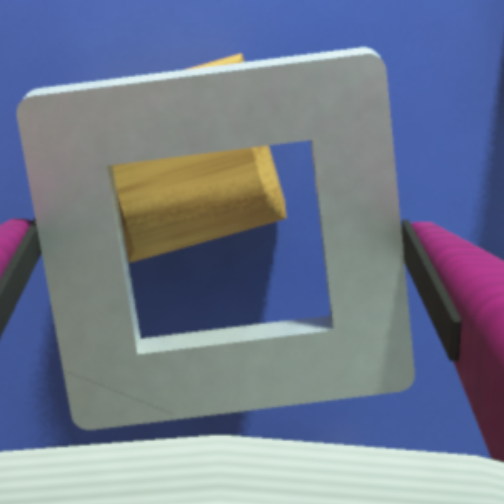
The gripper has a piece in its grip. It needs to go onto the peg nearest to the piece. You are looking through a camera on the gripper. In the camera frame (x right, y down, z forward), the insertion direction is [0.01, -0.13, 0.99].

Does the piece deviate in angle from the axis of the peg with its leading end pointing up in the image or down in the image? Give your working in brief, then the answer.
Leading end at [223, 237]
10 mm back along its center line: [222, 262]
If it were straight, that would be at [220, 254]
The difference has a component of 7.8 px down in the image
At about 7.1 px/mm, that's 7.8 / 7.1 = 1.1 mm
Its tail end leans asin(1.1 / 10) = 6° that way, so its leading end points up in the image
Answer: up

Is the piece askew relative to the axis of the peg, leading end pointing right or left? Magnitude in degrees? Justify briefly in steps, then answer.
Leading end at [223, 237]
10 mm back along its center line: [222, 262]
If it were straight, that would be at [220, 254]
The difference has a component of 2.4 px right
At about 7.27 px/mm, that's 2.4 / 7.27 = 0.3 mm
Its tail end leans asin(0.3 / 10) = 2° that way, so its leading end points left
Answer: left, 2°

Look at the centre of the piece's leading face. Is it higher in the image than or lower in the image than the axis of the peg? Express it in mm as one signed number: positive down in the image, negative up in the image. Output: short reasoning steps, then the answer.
Leading end at [223, 237], peg at [182, 164]
Gap along the axis ≈ 3.8 mm
Pushed straight on, it lands at [223, 231]
Its miss has a component of 66.8 px down in the image
Scale that way ≈ 6.55 px/mm
Offset = 66.8 / 6.55 = 10.2 mm
Answer: 10.2

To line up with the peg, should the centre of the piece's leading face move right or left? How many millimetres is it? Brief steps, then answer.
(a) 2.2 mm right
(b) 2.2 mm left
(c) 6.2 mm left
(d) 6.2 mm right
Leading end at [223, 237], peg at [182, 164]
Gap along the axis ≈ 3.8 mm
Pushed straight on, it lands at [223, 231]
Its miss has a component of 41.2 px right
Scale that way ≈ 6.66 px/mm
Offset = 41.2 / 6.66 = 6.2 mm
Answer: c

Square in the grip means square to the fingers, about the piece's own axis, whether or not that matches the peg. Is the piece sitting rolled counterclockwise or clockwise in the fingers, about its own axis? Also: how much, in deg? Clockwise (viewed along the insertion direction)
counterclockwise, 8°

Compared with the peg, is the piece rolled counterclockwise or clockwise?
clockwise

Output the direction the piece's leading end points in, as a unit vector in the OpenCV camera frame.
[-0.02, -0.24, 0.97]

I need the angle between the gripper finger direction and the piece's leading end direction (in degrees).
0°

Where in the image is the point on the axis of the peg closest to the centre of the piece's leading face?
[180, 168]
